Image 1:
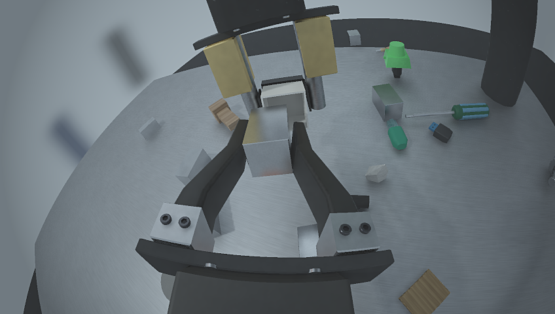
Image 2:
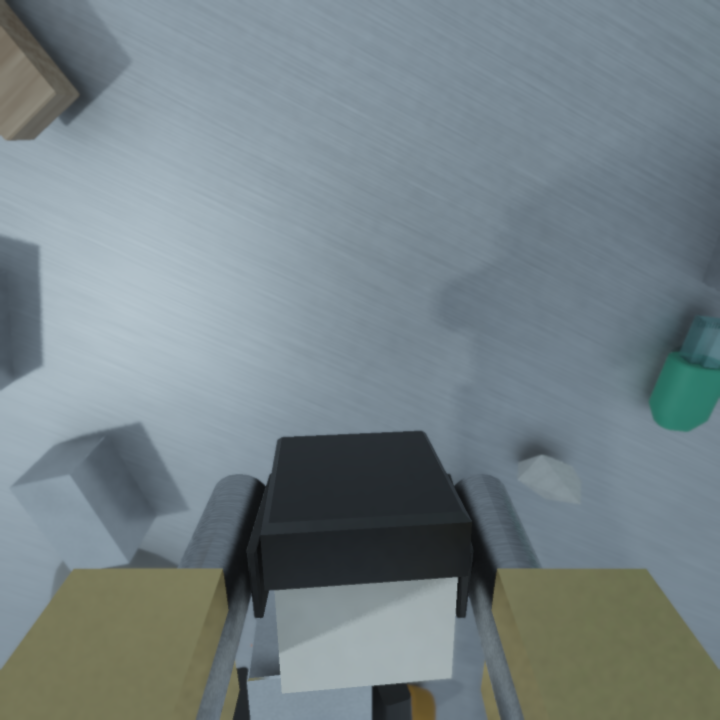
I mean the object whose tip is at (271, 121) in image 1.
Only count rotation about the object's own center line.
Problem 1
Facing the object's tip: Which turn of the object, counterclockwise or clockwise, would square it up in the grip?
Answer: Counterclockwise
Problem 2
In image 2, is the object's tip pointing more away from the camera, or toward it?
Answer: Toward
